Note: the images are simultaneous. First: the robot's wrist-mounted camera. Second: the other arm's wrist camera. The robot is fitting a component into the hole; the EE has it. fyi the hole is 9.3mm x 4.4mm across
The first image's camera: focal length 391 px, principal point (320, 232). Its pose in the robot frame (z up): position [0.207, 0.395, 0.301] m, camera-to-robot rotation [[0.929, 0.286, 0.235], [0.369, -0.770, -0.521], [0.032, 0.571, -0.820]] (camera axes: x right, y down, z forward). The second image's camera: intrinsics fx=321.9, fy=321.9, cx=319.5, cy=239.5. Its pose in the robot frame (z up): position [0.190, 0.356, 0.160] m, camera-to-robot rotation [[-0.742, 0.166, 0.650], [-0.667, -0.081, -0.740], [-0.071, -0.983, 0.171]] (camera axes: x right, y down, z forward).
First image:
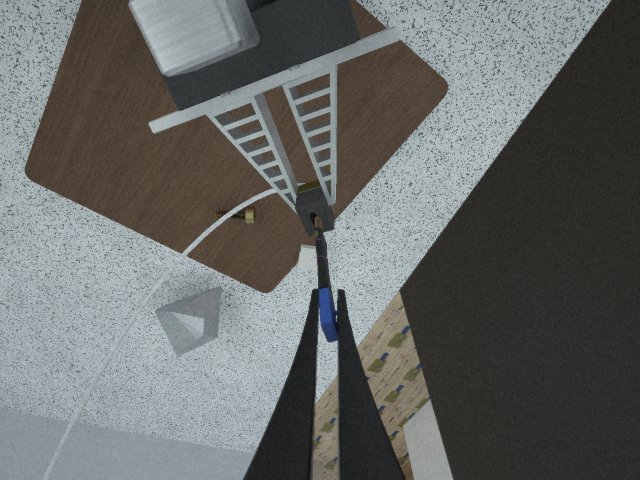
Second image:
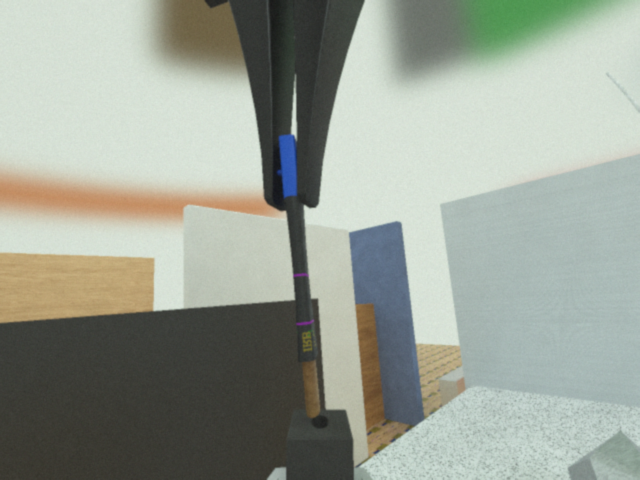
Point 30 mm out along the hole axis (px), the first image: (312, 256)
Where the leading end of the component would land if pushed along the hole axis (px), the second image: (313, 419)
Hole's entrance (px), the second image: (319, 421)
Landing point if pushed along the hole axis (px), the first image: (318, 220)
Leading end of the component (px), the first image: (318, 222)
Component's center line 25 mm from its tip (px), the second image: (304, 313)
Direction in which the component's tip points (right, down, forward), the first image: [-0.06, -0.56, 0.82]
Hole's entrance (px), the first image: (314, 219)
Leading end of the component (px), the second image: (313, 412)
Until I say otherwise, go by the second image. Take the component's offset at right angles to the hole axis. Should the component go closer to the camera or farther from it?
Closer
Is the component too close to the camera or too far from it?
Too far
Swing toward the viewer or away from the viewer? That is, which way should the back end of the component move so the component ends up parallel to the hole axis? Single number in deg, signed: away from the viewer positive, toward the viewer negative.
1
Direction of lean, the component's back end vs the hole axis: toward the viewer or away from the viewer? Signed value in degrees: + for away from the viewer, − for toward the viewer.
-1
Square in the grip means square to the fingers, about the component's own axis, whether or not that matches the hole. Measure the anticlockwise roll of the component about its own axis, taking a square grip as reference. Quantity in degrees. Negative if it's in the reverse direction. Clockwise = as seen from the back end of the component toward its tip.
16
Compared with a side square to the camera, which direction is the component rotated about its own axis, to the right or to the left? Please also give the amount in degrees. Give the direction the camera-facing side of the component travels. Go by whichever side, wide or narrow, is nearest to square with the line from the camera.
Left, 7°
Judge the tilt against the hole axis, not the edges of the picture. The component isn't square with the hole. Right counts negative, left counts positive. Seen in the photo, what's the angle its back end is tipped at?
6°
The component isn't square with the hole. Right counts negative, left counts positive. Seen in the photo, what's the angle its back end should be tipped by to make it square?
-6°
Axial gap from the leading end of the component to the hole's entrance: 1.8 mm
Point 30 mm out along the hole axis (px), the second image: (319, 300)
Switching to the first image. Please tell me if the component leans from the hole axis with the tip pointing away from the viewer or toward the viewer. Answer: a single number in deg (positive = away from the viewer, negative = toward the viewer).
3
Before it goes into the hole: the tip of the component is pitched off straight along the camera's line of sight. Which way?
Away from the lens
